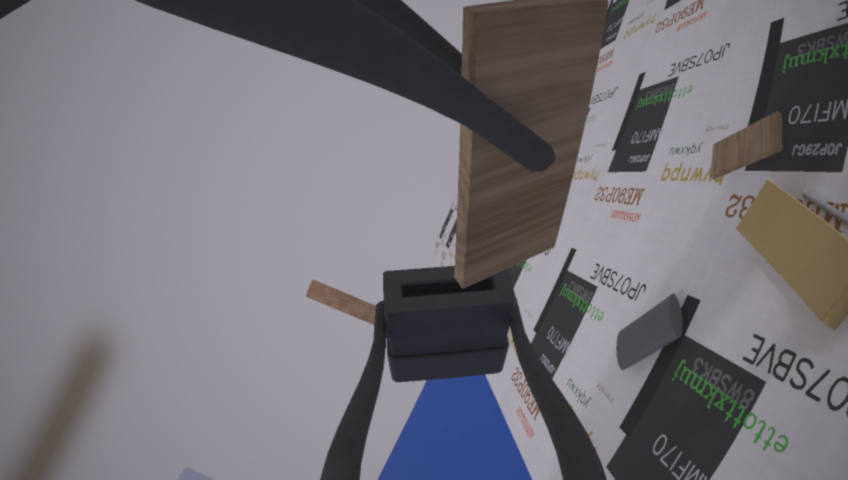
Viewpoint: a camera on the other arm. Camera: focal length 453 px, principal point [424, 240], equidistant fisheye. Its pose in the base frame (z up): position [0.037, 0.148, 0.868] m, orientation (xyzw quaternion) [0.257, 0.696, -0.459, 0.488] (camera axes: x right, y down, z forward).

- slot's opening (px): [448, 286]
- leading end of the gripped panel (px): [506, 261]
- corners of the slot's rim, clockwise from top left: [401, 284], [492, 277], [494, 288], [402, 295]
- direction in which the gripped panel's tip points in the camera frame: [0.02, 0.68, 0.73]
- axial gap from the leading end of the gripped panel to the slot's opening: 26 mm
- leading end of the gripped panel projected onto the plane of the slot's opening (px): [496, 317]
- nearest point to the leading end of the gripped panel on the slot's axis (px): [449, 228]
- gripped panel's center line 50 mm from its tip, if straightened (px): [533, 84]

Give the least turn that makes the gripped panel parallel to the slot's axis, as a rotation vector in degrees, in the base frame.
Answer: [0, 0, 0]

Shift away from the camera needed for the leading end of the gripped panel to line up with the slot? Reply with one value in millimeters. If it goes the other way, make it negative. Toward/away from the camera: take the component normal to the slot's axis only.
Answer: 10

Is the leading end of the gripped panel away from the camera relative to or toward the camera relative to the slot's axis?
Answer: toward

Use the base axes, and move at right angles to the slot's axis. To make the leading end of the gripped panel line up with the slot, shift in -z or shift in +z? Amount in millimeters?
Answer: +z, 15 mm

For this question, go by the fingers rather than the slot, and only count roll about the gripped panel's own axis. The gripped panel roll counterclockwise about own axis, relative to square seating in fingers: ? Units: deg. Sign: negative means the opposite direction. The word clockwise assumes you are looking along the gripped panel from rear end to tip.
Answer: 23

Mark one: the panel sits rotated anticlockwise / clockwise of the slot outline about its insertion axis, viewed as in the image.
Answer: anticlockwise

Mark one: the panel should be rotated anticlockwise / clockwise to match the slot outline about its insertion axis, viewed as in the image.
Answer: clockwise

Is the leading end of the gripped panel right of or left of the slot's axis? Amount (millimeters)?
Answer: right, 16 mm

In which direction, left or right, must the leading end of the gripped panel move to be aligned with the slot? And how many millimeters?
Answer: left, 16 mm
